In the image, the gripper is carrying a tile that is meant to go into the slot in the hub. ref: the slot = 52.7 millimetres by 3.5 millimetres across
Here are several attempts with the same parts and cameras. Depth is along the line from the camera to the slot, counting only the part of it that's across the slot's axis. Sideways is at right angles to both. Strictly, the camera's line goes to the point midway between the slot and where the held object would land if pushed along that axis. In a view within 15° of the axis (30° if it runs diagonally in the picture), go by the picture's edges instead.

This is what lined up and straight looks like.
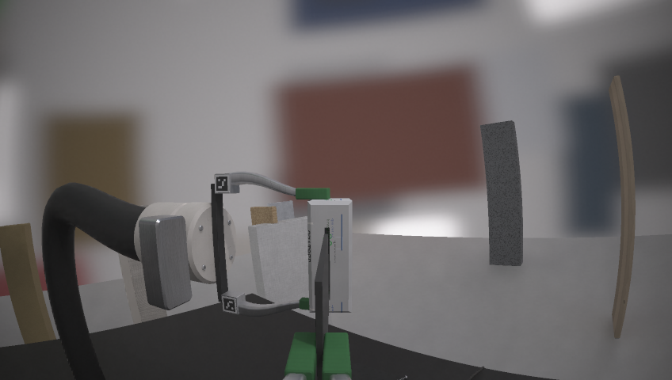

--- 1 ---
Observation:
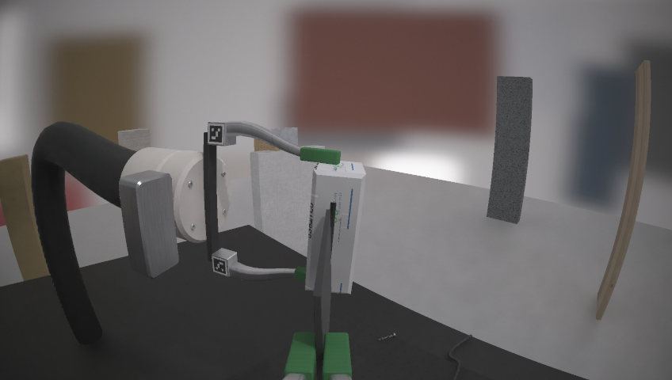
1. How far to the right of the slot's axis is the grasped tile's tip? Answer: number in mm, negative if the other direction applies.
0

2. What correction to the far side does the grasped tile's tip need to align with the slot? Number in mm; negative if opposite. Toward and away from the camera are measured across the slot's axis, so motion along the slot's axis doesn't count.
-3

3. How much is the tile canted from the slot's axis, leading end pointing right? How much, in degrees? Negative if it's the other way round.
0

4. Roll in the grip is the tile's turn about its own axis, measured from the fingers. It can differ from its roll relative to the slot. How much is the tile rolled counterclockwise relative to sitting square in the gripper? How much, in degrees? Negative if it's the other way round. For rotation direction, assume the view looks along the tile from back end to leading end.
0

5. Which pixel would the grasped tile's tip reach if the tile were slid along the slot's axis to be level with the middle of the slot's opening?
[329, 248]

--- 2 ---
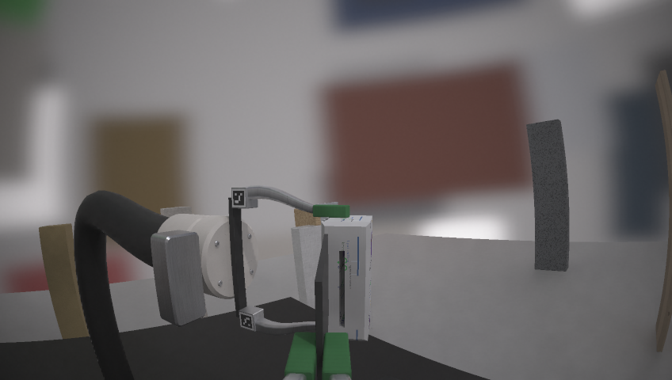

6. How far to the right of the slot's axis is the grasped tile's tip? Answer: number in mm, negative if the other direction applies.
-13

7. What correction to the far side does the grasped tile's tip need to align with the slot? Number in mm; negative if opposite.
7

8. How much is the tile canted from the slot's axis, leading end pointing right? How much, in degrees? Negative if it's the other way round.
-8

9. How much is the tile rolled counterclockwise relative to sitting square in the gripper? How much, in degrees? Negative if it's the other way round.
0

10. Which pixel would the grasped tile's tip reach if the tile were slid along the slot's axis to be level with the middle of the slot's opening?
[327, 272]

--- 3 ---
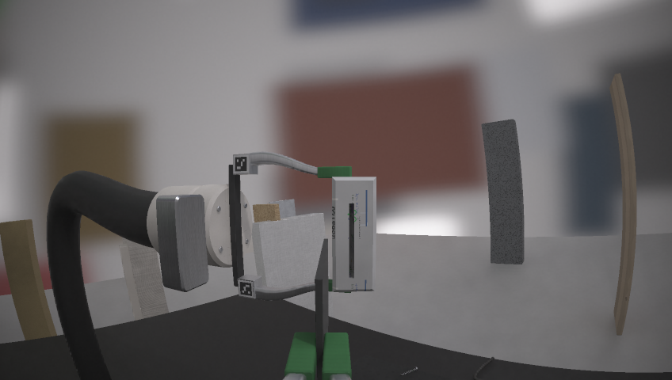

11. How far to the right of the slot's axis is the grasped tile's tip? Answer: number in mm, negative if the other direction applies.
-17

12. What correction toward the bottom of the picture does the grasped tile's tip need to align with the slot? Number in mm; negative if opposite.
-19

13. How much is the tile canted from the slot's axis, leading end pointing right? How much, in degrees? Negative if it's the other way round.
0

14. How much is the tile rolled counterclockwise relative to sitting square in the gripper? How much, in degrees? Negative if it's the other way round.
0

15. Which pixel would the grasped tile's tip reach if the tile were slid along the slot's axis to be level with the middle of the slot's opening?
[327, 269]
